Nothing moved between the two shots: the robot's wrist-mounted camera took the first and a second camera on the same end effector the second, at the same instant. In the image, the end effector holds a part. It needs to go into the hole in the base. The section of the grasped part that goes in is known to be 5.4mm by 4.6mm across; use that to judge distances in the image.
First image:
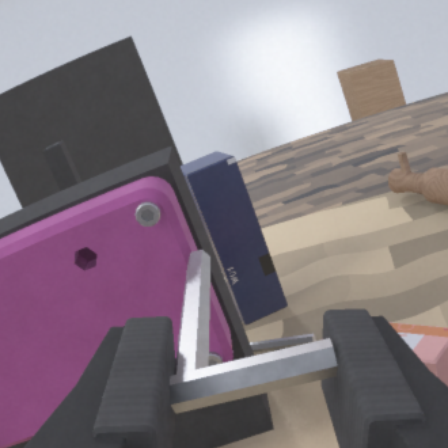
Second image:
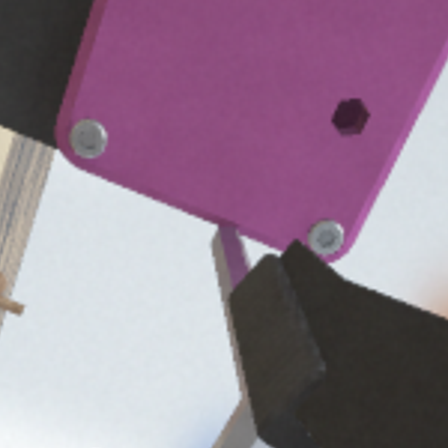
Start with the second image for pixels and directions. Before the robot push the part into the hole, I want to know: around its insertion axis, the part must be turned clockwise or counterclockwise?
Counterclockwise
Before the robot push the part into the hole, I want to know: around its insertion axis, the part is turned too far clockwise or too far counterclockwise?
Too far clockwise
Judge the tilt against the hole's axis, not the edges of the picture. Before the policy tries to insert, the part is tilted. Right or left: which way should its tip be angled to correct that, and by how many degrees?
Right, 2 degrees
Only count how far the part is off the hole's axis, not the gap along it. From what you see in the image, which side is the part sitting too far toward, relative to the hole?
The left
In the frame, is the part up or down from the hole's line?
It's down from the line in the frame.
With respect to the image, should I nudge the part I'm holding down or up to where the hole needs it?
up
